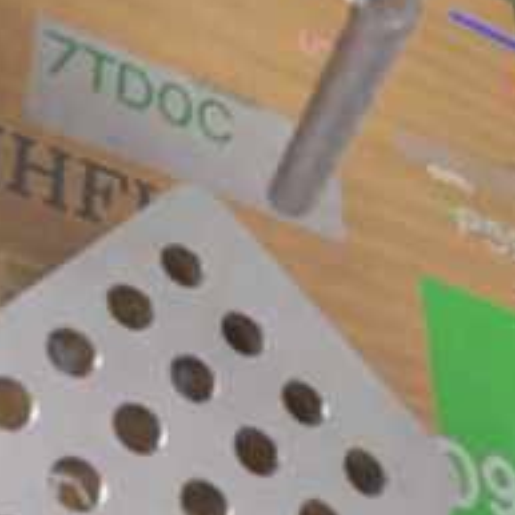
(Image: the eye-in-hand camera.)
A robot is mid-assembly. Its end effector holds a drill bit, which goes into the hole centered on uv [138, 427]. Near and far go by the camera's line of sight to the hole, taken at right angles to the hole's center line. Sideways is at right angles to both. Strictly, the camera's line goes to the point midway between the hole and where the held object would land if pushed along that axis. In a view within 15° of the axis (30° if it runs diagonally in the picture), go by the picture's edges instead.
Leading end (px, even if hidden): [290, 199]
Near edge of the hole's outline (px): [122, 442]
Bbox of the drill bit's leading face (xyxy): [270, 182, 310, 216]
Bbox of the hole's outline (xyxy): [113, 401, 163, 454]
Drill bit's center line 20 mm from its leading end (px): [331, 118]
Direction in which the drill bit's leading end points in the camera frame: [-0.06, 0.42, 0.91]
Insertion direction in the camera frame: [-0.41, 0.43, 0.80]
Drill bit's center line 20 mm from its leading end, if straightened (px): [375, 120]
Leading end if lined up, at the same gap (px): [277, 318]
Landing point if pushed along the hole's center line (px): [158, 320]

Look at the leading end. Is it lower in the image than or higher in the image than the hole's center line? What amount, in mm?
12.4 mm higher

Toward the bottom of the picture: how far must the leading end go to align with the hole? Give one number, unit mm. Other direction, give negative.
12.4

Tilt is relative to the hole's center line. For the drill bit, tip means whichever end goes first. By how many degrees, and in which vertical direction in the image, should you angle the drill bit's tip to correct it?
12° up

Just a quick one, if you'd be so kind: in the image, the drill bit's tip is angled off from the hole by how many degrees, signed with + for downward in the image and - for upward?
+12°

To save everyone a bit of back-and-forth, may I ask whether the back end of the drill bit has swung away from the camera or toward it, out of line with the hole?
Toward

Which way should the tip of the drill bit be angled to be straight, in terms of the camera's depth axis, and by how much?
Toward the camera, 17°

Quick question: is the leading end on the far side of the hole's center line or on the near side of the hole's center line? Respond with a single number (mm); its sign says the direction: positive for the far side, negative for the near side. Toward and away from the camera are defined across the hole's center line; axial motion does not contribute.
20.7
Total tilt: 21°
